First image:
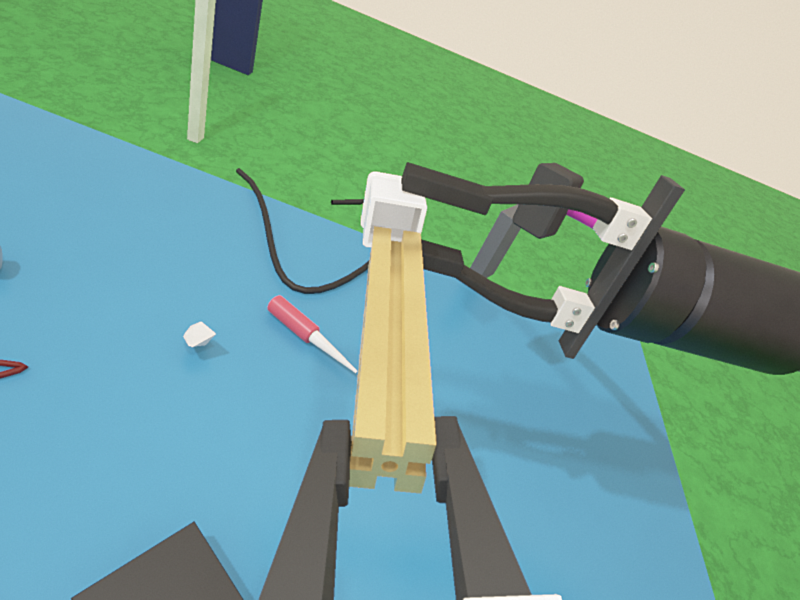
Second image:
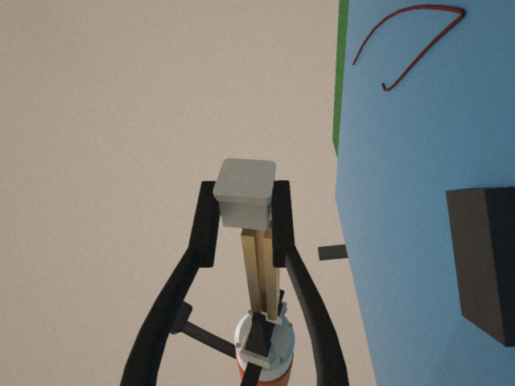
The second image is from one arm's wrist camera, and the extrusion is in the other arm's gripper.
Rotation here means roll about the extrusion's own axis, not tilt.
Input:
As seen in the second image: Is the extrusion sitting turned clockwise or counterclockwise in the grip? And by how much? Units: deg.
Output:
counterclockwise, 9°

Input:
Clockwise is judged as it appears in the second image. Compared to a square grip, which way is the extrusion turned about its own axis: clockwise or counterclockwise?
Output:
counterclockwise

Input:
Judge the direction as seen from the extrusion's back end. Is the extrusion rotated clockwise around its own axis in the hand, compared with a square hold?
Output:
yes

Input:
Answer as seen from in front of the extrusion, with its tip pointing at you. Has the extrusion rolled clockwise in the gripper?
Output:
no
